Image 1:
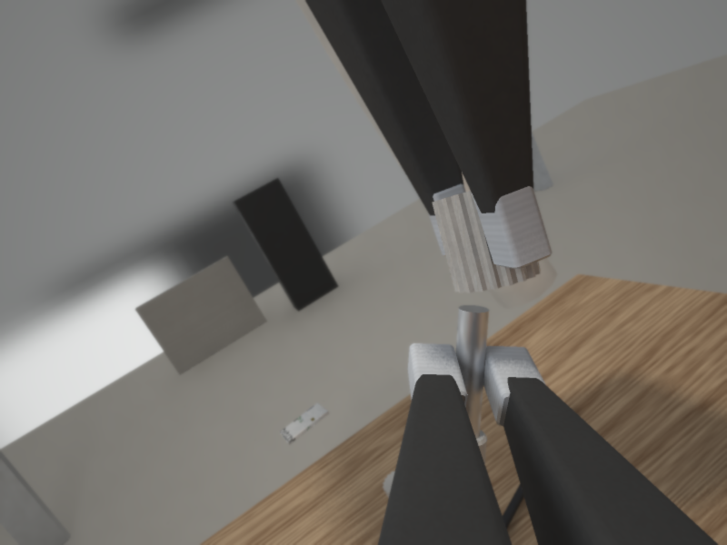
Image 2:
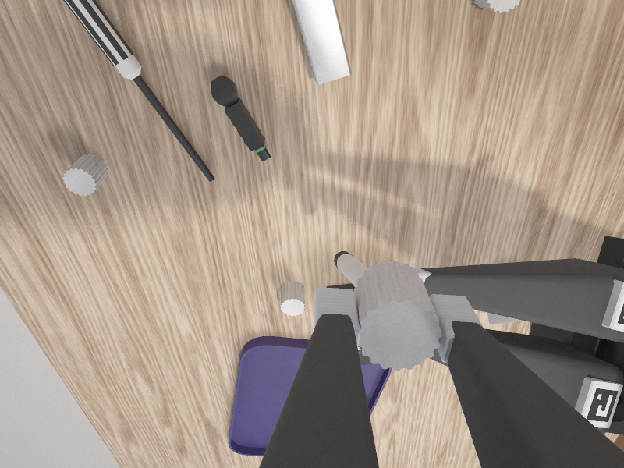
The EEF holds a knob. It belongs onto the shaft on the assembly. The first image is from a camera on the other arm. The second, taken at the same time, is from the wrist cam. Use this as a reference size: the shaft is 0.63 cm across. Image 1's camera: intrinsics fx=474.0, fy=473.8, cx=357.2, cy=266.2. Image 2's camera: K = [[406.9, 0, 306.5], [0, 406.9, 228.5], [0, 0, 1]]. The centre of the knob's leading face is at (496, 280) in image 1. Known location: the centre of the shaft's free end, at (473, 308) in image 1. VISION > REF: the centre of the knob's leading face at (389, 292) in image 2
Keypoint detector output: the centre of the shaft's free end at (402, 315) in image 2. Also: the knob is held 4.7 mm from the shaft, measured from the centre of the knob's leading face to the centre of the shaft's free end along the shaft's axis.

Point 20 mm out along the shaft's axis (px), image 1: (480, 213)
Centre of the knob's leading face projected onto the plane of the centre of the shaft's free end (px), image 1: (495, 301)
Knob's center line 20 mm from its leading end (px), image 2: (398, 334)
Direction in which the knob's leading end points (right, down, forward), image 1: [0.26, 0.96, 0.07]
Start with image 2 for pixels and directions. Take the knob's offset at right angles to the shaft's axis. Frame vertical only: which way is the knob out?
Toward the top
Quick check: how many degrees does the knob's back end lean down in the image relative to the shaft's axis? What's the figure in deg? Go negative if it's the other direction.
15
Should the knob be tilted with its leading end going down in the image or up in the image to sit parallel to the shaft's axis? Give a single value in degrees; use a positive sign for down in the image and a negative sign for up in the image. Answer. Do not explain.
15
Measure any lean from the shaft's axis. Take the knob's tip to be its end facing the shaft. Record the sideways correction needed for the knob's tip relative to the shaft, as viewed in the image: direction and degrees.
Left, 10°
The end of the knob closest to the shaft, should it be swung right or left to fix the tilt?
It should be swung left.
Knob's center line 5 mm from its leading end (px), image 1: (491, 259)
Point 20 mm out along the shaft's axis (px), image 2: (429, 340)
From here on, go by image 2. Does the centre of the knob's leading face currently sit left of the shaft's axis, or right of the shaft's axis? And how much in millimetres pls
Left, 6 mm
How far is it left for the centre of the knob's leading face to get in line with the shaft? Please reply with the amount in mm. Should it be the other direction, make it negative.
-6
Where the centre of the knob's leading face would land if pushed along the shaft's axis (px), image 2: (384, 288)
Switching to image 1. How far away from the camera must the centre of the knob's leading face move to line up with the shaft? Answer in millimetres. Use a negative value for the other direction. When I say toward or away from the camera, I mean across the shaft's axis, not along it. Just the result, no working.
-9
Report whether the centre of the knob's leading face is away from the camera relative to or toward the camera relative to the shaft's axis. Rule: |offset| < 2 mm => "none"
Away
